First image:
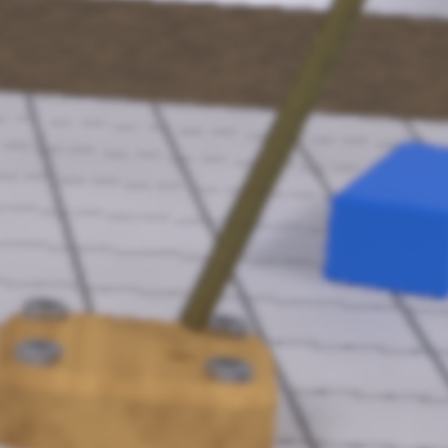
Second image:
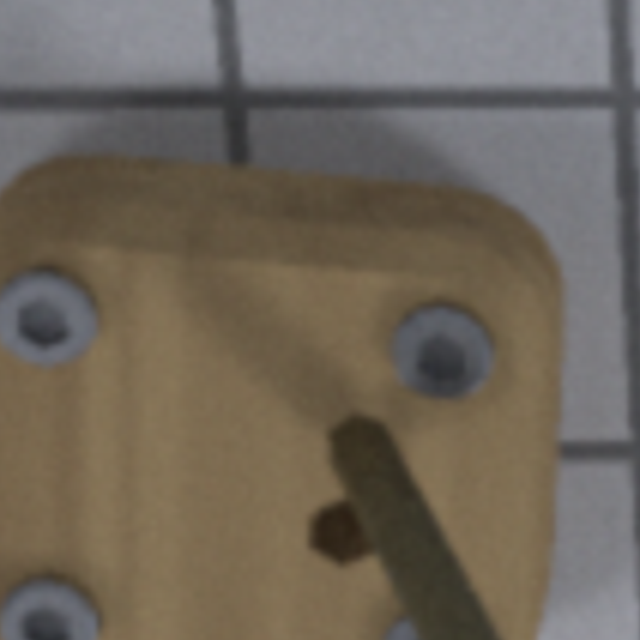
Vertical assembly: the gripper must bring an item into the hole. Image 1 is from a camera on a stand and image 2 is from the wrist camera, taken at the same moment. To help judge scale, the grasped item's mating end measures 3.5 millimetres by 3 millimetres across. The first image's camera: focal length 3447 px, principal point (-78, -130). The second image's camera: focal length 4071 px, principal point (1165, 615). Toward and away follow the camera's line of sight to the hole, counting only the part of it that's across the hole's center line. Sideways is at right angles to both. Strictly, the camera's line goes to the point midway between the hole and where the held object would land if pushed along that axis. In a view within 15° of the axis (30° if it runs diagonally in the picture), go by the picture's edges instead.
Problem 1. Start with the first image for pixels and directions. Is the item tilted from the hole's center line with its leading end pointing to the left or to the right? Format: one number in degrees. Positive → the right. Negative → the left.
-20
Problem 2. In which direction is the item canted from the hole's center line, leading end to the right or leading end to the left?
left
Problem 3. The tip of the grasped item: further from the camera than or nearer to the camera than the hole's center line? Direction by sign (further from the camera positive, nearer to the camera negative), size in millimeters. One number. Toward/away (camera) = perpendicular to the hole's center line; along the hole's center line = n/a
6
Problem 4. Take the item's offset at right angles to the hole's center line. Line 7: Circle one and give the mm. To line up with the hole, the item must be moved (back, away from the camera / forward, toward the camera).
Forward, toward the camera, 6 mm
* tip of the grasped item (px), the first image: (189, 328)
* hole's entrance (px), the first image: (181, 356)
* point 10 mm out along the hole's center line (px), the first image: (189, 266)
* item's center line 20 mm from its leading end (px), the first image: (267, 167)
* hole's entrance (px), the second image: (343, 533)
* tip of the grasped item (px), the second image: (356, 441)
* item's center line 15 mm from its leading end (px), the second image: (423, 570)
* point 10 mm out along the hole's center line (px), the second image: (314, 618)
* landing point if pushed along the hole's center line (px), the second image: (361, 428)
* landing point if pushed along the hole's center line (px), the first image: (188, 342)
